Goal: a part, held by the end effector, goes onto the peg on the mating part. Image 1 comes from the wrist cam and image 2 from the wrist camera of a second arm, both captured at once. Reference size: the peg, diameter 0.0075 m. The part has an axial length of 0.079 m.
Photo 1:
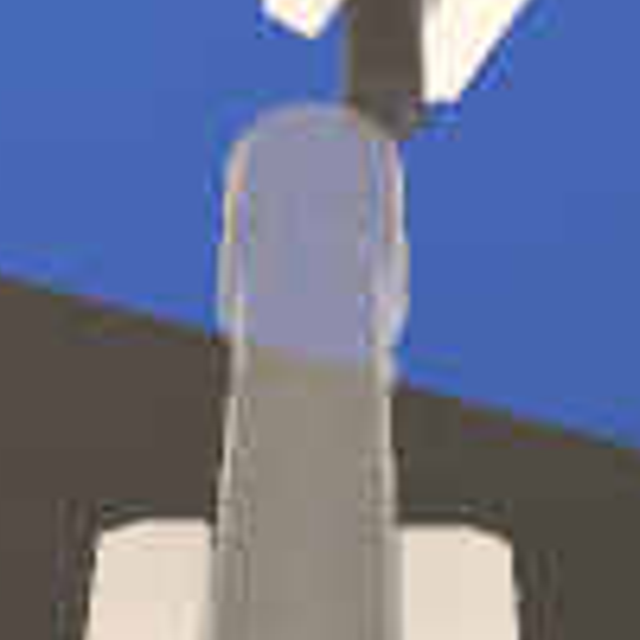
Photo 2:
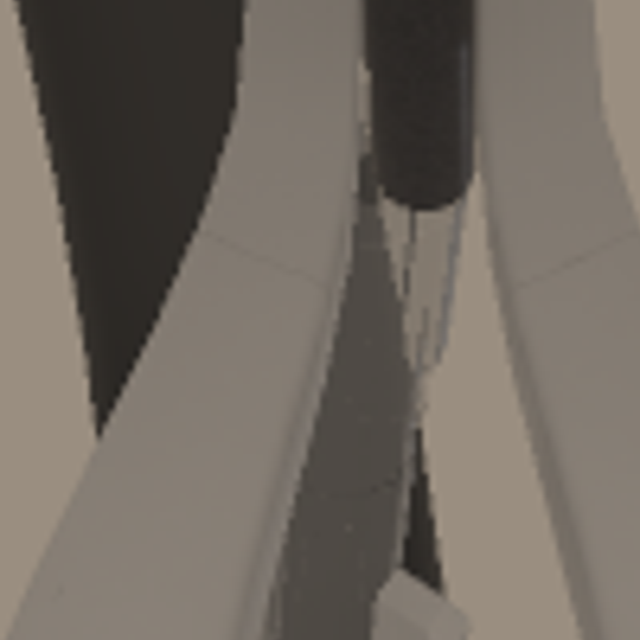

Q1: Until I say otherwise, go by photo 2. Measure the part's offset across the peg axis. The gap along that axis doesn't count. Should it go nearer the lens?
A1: Yes
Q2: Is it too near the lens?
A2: No
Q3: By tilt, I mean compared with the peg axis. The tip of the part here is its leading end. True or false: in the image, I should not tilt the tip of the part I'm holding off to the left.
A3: False
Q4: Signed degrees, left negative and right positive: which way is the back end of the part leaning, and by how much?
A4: -5°
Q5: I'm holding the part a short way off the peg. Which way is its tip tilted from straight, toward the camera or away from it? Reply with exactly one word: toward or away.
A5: away
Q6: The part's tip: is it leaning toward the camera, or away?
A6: away
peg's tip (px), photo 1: (385, 116)
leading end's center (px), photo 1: (315, 177)
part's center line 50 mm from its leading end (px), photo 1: (305, 520)
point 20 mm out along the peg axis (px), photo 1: (391, 256)
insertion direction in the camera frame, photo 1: [0.02, -0.60, 0.80]
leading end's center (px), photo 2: (369, 159)
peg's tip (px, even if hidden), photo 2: (423, 170)
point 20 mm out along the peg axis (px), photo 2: (427, 308)
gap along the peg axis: 7 mm
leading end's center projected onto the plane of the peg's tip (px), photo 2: (366, 111)
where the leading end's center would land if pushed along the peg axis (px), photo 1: (315, 133)
